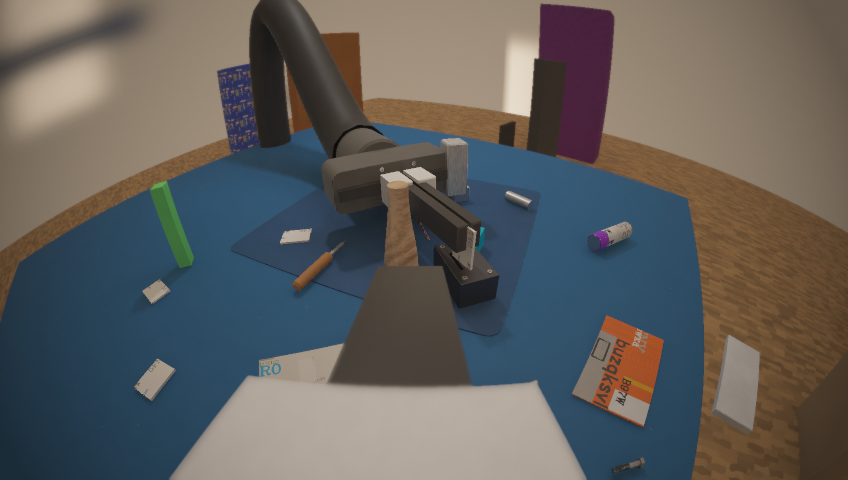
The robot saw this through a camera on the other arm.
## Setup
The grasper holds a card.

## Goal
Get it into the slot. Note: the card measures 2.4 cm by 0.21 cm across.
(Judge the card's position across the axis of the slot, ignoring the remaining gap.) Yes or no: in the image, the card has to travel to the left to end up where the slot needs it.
Yes
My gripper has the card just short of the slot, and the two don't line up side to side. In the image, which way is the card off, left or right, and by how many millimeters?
Right, 4.6 mm
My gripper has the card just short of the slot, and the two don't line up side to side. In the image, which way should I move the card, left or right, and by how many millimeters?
Left, 4.6 mm
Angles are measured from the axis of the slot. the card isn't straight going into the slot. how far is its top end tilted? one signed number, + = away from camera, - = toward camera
+4°
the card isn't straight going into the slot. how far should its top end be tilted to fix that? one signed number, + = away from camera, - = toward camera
-4°
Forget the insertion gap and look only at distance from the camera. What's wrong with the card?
Too close to the camera.
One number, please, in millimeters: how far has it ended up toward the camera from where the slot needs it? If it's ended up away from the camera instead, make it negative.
+8.1 mm
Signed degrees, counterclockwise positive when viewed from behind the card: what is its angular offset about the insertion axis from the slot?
+9
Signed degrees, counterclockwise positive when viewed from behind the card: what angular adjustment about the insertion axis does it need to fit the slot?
-9
